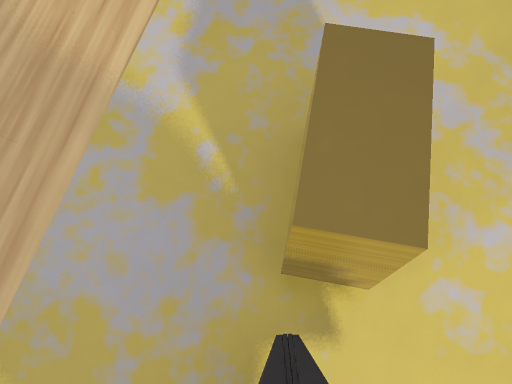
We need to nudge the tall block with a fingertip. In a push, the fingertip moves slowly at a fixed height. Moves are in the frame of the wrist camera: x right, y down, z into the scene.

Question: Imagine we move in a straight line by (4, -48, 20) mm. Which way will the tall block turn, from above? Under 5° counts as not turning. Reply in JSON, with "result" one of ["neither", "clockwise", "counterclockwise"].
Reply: {"result": "clockwise"}

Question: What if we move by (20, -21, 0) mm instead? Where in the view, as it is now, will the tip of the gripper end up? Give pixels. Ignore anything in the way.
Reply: (346, 281)
